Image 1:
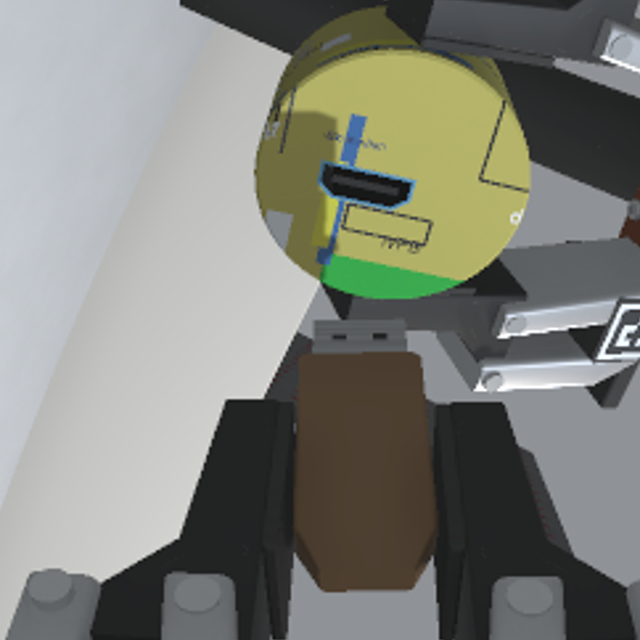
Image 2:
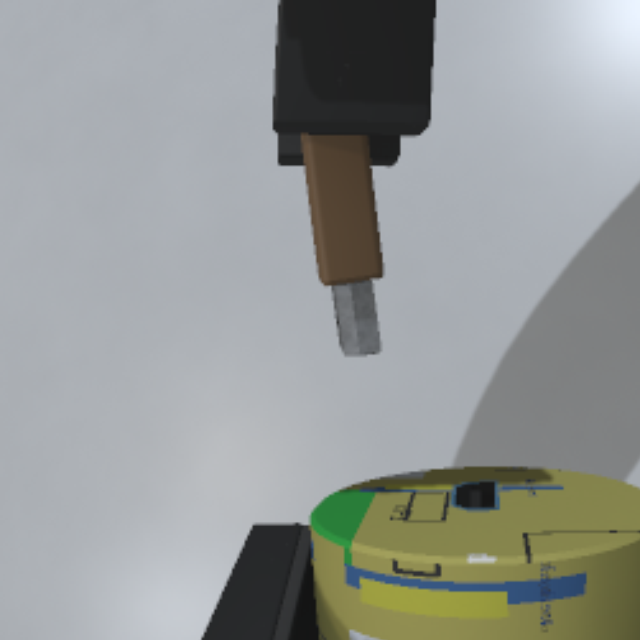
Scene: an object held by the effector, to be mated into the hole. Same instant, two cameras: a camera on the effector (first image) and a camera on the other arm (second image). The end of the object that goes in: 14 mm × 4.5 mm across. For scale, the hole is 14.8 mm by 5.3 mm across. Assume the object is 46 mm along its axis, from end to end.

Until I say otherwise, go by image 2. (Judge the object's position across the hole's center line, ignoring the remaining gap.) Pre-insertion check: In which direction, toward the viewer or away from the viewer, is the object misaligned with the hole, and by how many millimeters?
Toward the viewer, 1.6 mm
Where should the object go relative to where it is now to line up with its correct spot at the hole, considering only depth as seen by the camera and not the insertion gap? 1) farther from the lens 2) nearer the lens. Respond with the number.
1
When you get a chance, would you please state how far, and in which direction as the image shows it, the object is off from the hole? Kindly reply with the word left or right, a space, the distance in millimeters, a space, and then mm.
left 14.7 mm
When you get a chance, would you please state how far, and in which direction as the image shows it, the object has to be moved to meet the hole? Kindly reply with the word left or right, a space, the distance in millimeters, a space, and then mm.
right 14.7 mm
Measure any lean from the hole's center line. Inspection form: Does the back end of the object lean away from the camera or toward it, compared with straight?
The back end leans 3° toward the camera.
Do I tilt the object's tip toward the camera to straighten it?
Yes.
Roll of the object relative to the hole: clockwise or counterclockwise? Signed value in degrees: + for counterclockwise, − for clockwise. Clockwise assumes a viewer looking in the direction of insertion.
12
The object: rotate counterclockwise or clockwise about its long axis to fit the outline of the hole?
Clockwise
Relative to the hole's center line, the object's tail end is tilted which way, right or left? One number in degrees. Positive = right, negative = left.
-6
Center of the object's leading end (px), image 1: (359, 329)
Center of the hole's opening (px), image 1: (365, 187)
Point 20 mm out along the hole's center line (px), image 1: (362, 245)
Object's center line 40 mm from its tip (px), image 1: (365, 542)
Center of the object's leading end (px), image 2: (359, 349)
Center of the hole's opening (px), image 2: (475, 495)
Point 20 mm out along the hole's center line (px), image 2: (473, 346)
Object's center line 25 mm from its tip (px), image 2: (334, 156)
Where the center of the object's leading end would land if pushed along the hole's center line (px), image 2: (365, 501)
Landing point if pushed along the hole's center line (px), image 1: (361, 264)
